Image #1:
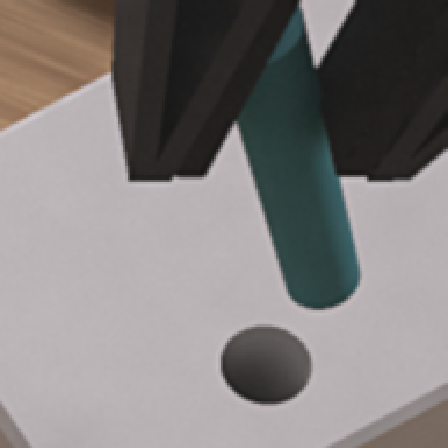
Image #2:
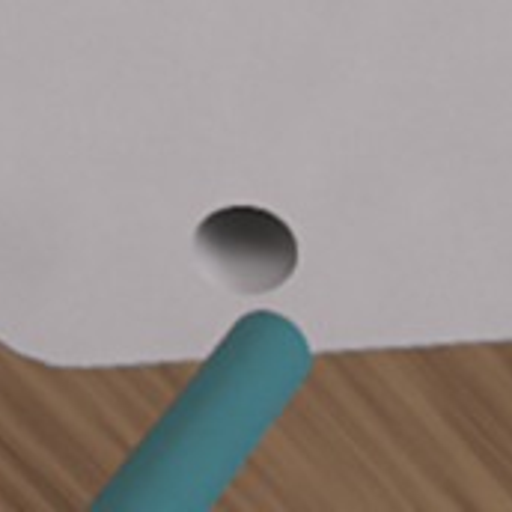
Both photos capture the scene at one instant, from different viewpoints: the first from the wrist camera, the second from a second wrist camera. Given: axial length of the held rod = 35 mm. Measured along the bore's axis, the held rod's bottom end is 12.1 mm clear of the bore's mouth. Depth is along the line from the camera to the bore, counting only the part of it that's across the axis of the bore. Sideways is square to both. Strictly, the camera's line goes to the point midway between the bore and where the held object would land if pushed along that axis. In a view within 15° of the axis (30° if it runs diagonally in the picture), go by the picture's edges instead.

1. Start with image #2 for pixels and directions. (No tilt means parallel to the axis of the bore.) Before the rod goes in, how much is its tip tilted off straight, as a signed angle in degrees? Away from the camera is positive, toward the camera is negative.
+6°
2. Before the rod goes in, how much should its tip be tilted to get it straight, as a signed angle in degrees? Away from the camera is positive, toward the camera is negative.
-6°
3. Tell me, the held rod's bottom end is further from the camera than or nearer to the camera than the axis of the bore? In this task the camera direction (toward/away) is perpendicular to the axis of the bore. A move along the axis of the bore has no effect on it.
nearer
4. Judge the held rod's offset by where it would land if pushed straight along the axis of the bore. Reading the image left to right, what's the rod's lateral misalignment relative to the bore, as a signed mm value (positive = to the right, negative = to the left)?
+2.3 mm
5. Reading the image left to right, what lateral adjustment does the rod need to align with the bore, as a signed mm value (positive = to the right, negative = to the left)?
-2.3 mm
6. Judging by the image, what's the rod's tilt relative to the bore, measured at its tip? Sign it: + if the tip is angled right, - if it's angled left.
18°
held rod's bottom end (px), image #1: x=322, y=278
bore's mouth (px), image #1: x=265, y=364
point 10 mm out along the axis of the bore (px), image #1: x=292, y=310
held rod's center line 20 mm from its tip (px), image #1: x=289, y=150
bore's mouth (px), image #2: x=244, y=250
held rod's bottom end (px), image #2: x=269, y=349
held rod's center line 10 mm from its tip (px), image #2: x=211, y=425
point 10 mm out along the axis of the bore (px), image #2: x=234, y=338
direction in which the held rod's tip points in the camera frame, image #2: [0.42, -0.26, 0.87]
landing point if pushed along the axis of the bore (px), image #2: x=279, y=241
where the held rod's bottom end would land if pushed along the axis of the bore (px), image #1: x=288, y=345
